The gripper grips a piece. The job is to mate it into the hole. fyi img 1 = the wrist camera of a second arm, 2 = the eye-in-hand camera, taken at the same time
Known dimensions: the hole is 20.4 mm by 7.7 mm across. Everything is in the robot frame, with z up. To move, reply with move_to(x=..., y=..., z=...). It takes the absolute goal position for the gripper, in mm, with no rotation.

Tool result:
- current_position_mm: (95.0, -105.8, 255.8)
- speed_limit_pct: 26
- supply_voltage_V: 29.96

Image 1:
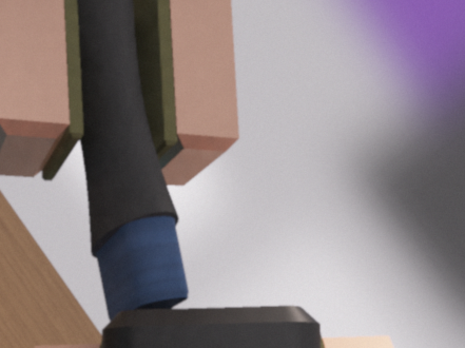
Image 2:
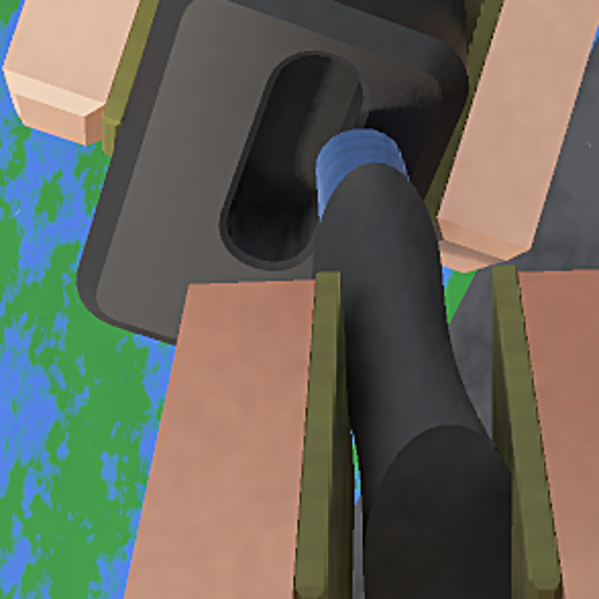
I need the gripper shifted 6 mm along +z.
move_to(x=95.0, y=-105.8, z=261.8)
